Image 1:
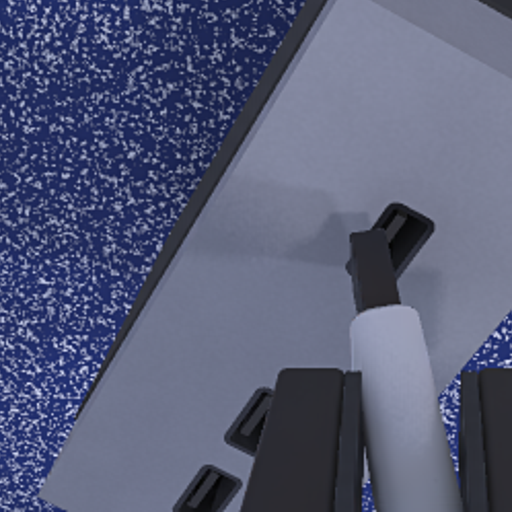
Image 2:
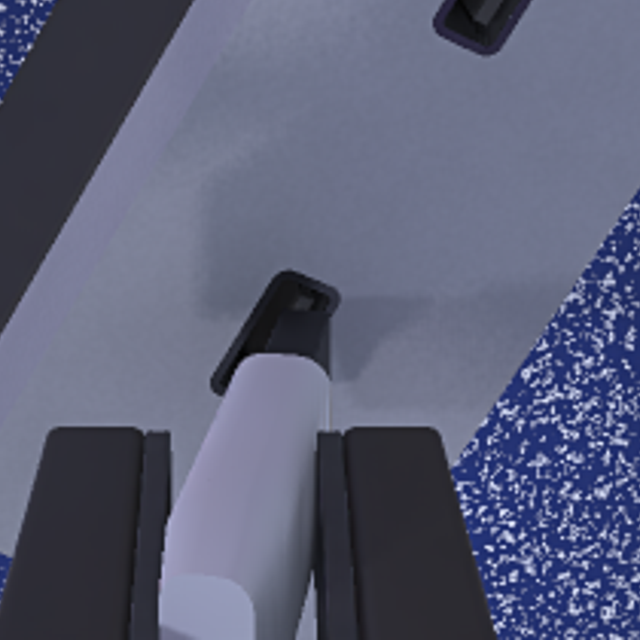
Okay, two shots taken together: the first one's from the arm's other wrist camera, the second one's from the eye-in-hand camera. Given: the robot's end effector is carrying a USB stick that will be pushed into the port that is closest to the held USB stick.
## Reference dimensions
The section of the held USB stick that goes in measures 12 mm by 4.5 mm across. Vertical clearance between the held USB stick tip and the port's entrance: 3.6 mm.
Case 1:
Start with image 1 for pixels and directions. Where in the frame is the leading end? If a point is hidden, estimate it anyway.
[367, 258]
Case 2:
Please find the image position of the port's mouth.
[389, 247]
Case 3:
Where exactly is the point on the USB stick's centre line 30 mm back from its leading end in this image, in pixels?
[413, 488]
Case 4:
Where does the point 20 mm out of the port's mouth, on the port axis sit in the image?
[364, 363]
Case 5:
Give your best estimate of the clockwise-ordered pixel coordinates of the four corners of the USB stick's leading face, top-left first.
[349, 232], [384, 226], [385, 283], [352, 289]
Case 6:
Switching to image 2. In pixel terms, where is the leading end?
[305, 373]
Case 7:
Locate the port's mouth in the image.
[275, 341]
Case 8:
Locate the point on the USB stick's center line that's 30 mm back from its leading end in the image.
[240, 560]
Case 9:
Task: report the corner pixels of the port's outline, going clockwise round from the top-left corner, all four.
[284, 276], [333, 296], [265, 403], [217, 385]
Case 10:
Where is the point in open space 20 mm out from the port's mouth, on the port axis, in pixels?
[311, 497]
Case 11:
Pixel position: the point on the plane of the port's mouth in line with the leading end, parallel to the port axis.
[299, 348]
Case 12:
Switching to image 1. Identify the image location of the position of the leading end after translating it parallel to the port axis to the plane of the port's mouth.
[372, 240]
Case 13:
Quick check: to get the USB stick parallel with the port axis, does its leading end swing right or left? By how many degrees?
right, 21 deg
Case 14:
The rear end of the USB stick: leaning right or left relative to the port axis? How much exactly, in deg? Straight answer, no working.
right, 21 deg
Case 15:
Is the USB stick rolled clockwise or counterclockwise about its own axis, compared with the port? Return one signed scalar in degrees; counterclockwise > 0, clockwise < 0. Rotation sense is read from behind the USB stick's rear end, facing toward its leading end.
29
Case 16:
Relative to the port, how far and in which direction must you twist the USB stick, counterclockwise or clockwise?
Twist it 29° clockwise.
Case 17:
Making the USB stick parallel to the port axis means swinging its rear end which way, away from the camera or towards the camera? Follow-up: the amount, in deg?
towards, 9 deg
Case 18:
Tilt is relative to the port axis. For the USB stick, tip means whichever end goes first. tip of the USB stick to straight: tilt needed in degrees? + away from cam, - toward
+9°
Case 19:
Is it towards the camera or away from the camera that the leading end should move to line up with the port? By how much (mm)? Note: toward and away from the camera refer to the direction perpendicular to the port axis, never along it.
away, 0.5 mm
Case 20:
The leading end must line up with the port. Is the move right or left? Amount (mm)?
right, 2.4 mm
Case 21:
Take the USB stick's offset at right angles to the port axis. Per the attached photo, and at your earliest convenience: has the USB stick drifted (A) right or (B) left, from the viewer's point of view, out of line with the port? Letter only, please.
B
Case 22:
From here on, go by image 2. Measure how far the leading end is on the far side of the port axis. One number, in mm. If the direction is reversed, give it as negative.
1.4
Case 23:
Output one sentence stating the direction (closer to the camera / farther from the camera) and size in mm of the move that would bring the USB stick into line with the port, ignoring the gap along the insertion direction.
Move it 1.4 mm closer to the camera.
